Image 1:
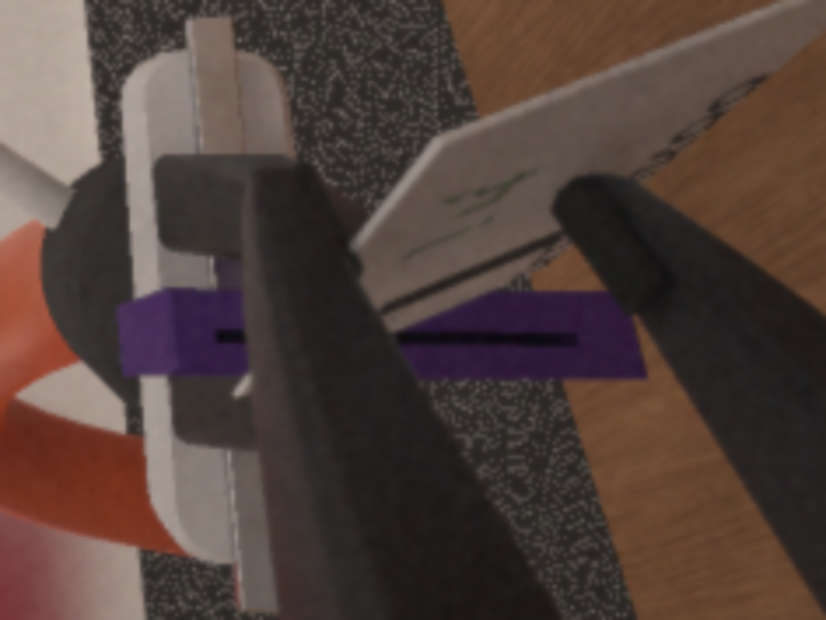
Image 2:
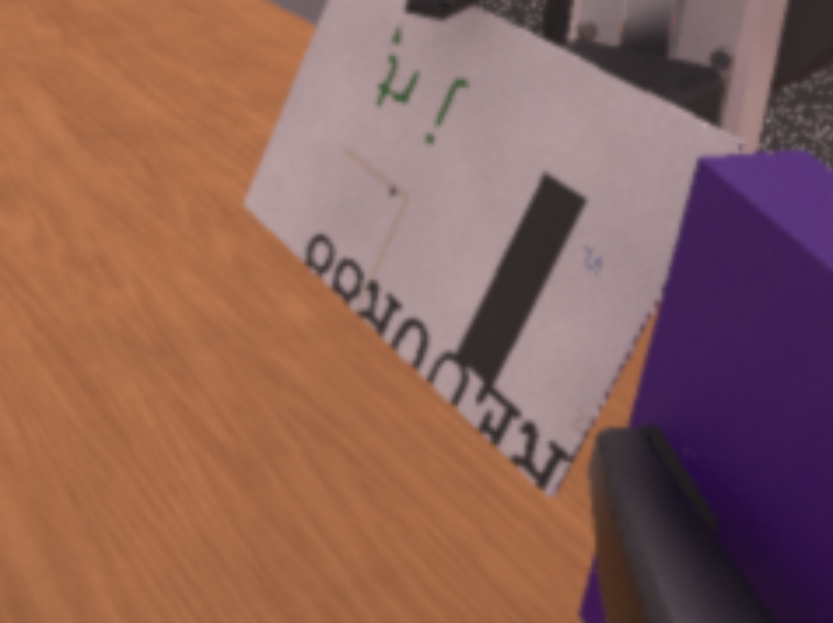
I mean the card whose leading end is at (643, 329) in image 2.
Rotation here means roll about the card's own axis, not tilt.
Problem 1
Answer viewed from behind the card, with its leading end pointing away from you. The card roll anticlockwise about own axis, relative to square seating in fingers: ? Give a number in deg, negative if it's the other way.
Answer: 20
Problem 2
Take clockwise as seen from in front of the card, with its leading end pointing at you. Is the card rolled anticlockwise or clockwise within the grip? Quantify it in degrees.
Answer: Clockwise, 20°
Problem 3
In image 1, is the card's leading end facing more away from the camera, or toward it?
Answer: Away
